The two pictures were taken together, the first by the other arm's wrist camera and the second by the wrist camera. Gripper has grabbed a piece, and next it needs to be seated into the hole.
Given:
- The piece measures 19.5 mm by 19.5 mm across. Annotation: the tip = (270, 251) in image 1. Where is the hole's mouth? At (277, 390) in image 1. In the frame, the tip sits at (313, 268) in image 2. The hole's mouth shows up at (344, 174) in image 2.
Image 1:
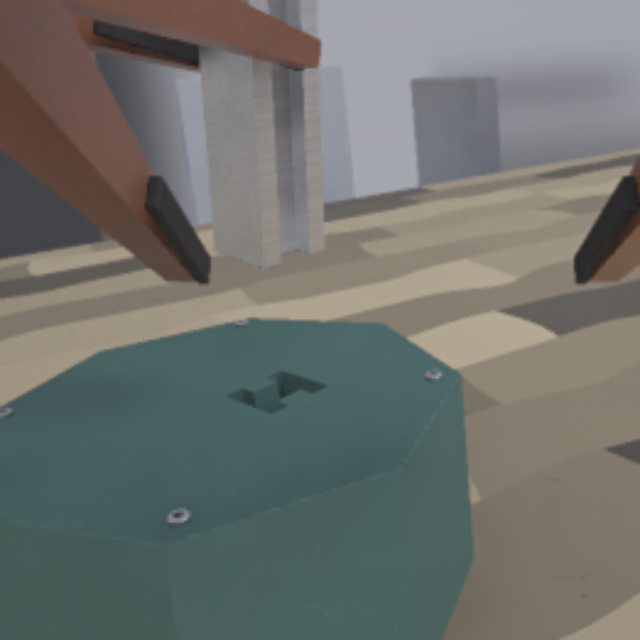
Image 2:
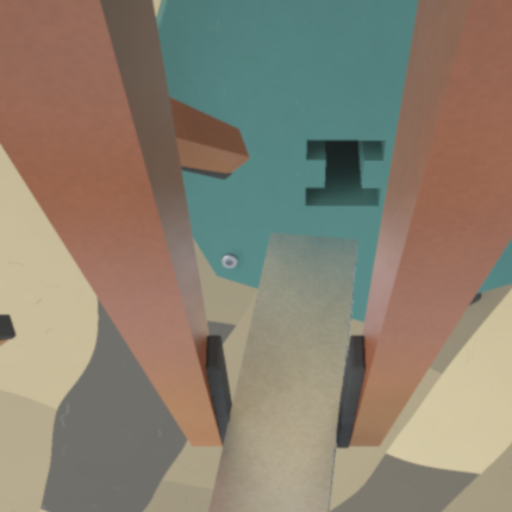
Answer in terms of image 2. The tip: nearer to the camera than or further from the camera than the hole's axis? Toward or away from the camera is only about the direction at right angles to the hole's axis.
Nearer

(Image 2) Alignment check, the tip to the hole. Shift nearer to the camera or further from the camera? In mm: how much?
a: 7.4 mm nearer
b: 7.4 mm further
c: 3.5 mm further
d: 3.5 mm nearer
c

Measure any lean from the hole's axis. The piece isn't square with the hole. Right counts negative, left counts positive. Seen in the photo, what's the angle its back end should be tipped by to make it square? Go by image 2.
-7°

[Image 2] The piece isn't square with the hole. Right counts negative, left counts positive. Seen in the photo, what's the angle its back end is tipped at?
7°

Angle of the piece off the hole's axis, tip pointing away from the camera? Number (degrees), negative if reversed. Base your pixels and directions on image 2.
1

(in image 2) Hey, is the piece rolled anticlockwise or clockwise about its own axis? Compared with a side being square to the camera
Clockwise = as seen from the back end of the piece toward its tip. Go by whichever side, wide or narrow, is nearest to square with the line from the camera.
Anticlockwise

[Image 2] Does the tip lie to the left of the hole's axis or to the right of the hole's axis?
Left

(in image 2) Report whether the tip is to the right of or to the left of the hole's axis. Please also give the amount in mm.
8.4 mm left

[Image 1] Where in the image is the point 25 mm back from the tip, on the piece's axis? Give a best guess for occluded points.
(264, 154)

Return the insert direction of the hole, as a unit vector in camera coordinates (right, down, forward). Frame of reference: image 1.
[0.09, 0.96, 0.25]

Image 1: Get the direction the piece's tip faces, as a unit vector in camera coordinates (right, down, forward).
[0.00, 0.94, 0.33]

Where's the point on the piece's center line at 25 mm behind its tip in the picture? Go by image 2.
(300, 345)

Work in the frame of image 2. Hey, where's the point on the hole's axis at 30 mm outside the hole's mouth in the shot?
(348, 246)

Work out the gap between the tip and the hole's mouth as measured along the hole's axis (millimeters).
41.6

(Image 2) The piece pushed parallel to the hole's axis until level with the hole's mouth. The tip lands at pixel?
(311, 164)

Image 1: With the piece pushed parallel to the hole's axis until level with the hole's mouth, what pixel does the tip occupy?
(289, 402)

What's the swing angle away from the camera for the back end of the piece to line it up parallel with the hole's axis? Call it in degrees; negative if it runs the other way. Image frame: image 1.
6

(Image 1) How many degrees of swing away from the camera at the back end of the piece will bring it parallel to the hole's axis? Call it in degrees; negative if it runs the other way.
6
